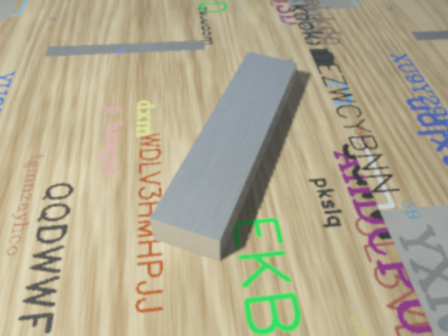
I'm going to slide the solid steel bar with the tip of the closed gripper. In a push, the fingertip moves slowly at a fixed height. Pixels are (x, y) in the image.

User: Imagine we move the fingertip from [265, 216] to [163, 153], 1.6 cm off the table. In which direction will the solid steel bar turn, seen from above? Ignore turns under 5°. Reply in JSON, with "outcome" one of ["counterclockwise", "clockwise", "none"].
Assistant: {"outcome": "clockwise"}
